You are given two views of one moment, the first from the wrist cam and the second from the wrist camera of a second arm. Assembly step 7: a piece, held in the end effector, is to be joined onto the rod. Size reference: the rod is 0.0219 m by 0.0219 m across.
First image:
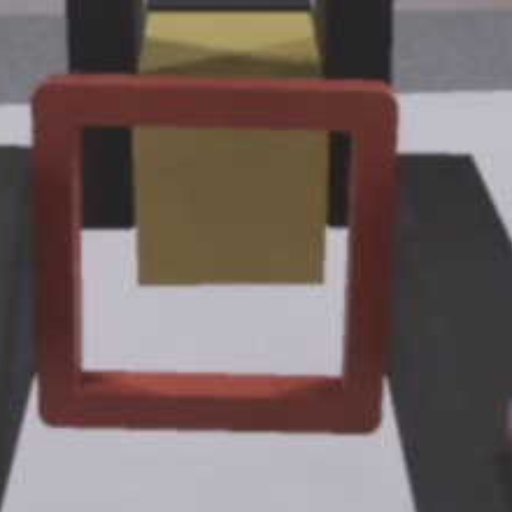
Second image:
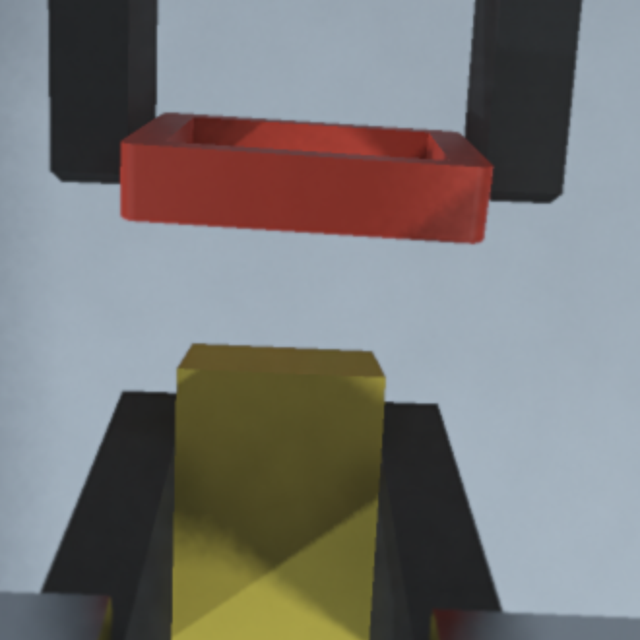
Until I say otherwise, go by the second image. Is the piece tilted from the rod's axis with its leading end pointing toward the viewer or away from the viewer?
Away

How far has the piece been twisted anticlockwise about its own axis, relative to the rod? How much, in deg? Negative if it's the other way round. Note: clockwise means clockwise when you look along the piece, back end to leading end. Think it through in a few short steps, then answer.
Across its leading end, its midline runs from (143, 194) to (467, 215)
Matched to the rod, that would run from (142, 194) to (466, 215)
So it's rolled about 1° clockwise
Answer: -1

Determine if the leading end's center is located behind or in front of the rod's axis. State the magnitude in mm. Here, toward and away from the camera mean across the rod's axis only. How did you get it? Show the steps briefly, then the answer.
The second image: leading end at (305, 205), rod at (282, 359)
The first image: leading end at (214, 247), rod at (230, 197)
Let g be the gap along the axis, d the offset away from the second image's camera, and s the offset to the right in the second image
s ≈ 1.8 mm
In the second image it looks 16.6 mm out along the axis: 0.99 g + 0.13 d = 16.6
In the first image it looks 5.1 mm out along the axis: 0.35 g + 0.94 d - 0.01 s = 5.1
Solving: g = 16.9 mm, d = -0.8 mm
Answer: In front, 0.8 mm

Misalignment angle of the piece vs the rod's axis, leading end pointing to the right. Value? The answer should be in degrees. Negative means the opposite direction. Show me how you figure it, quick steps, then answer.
Leading end at (305, 205)
10 mm back along its center line: (311, 107)
If it were straight, that would be at (309, 107)
The difference has a component of 1.8 px to the right
At about 9.48 px/mm, that's 1.8 / 9.48 = 0.2 mm
Its back end leans asin(0.2 / 10) = 1° that way, so its leading end points to the left
Answer: -1
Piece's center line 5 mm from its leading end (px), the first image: (213, 260)
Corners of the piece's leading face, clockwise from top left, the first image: (40, 72), (393, 81), (375, 410), (46, 403)
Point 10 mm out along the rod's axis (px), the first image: (231, 230)
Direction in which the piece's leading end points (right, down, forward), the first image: [0.00, -0.31, 0.95]
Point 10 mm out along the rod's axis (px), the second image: (285, 268)
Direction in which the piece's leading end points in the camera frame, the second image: [-0.06, 0.91, 0.41]
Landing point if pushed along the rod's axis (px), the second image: (298, 360)
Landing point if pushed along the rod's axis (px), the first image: (215, 190)
